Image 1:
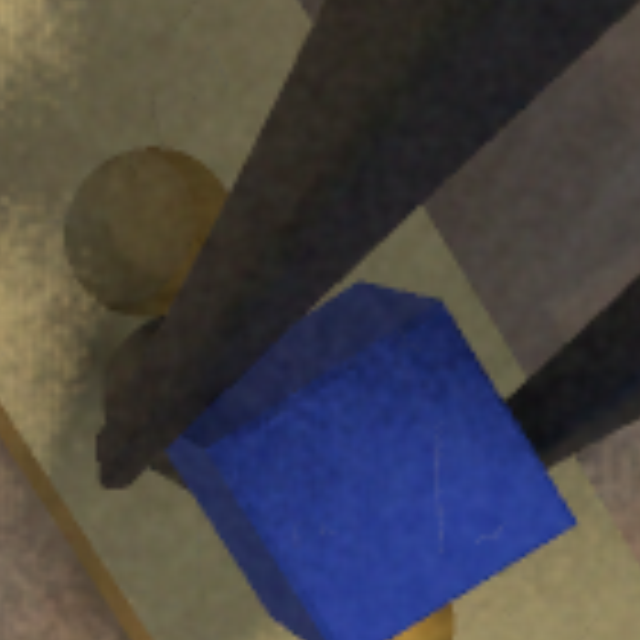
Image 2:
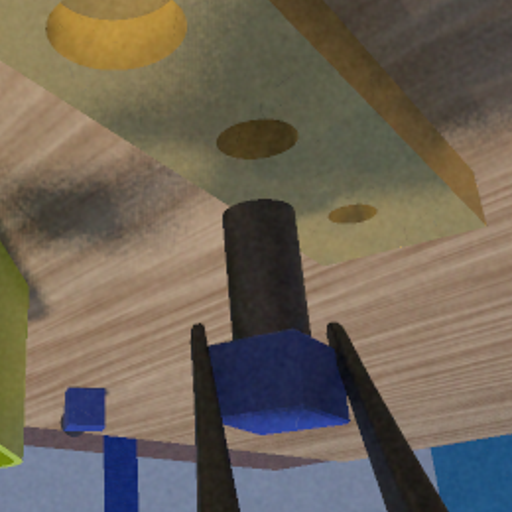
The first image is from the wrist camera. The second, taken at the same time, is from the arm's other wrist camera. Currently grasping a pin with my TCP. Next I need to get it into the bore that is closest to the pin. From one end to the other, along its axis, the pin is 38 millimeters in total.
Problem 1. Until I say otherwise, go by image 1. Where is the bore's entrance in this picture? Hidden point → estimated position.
(150, 232)
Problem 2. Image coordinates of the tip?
(184, 392)
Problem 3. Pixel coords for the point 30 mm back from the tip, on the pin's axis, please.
(340, 463)
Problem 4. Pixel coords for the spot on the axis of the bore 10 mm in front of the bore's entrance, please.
(191, 242)
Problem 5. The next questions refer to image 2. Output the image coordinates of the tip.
(258, 214)
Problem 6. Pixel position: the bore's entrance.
(257, 140)
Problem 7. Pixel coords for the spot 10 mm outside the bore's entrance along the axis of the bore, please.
(262, 189)
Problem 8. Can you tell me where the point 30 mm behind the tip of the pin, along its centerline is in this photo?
(275, 374)
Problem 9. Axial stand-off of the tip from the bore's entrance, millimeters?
9.2 mm
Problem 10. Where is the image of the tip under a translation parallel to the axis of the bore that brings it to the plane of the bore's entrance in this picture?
(253, 171)
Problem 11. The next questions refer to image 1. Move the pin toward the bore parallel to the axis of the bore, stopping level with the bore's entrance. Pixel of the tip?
(147, 376)
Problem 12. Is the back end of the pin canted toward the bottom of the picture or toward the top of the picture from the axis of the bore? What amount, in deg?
0°
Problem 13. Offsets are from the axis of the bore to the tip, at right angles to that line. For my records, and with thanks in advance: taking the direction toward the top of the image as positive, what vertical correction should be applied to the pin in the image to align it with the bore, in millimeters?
+11.8 mm
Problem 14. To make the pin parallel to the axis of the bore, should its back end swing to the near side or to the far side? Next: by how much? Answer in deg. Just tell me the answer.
0°
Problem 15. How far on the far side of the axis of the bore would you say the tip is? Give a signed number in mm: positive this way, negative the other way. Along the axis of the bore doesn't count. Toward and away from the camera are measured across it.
4.4
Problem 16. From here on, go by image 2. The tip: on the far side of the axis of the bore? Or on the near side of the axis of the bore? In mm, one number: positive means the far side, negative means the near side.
12.5
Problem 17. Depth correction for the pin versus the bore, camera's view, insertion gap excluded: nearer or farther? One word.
nearer
